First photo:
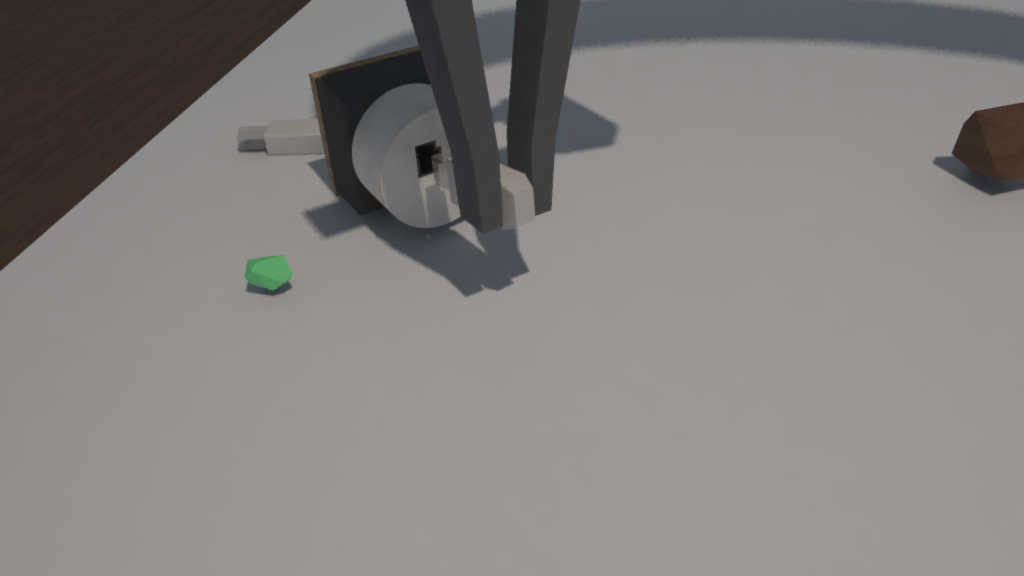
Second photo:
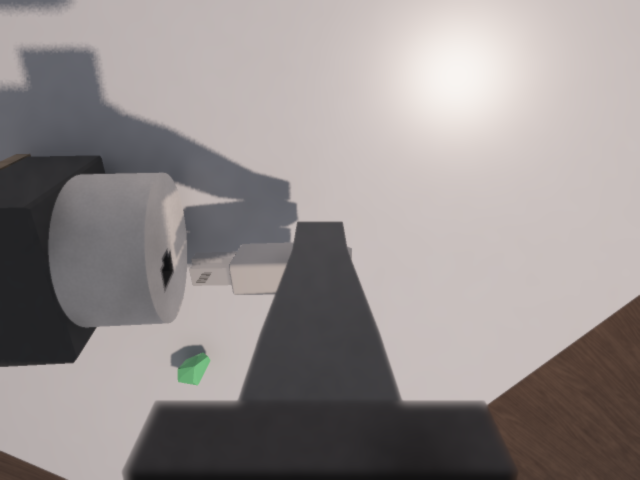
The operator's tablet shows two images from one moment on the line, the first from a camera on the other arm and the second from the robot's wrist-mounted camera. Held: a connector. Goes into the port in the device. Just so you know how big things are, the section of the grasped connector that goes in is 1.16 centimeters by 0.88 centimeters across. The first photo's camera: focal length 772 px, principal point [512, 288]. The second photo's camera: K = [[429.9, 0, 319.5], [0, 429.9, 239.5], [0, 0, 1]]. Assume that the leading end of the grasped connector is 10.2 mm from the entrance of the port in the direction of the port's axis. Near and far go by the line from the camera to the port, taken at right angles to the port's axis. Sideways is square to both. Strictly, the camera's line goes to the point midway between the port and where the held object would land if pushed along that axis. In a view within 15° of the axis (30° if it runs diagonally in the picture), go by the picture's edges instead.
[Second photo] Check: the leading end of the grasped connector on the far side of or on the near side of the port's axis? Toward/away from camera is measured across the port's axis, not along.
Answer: Near side
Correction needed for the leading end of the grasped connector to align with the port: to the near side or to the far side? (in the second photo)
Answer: Far side
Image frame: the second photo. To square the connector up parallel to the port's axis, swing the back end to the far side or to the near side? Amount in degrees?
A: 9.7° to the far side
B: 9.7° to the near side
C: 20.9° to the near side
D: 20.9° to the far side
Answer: A
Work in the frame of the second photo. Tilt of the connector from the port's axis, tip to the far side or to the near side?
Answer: Far side
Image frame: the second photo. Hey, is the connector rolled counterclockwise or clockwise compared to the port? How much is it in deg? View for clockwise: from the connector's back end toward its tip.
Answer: Clockwise, 2.3°
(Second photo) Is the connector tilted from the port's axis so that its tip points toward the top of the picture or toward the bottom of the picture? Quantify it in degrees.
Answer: Up, 0.9°
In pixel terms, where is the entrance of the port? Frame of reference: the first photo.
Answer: [427, 159]
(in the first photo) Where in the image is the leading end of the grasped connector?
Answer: [439, 167]
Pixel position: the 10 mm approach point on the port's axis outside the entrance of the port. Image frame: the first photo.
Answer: [439, 169]
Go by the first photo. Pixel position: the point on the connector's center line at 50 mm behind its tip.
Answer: [515, 202]
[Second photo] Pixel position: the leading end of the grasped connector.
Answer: [196, 269]
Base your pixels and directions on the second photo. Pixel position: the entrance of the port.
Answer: [167, 270]
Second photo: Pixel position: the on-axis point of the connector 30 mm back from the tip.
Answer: [279, 267]
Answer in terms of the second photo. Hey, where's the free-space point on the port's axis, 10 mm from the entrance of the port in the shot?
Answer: [196, 269]
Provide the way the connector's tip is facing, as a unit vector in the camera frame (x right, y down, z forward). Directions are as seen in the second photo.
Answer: [-0.99, 0.03, 0.10]
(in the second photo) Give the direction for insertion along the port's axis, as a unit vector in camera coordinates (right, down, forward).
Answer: [-1.00, 0.03, -0.07]
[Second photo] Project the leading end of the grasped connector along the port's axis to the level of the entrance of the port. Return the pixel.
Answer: [166, 270]
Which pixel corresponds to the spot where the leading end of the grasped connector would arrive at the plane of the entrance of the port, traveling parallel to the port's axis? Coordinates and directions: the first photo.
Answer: [427, 157]
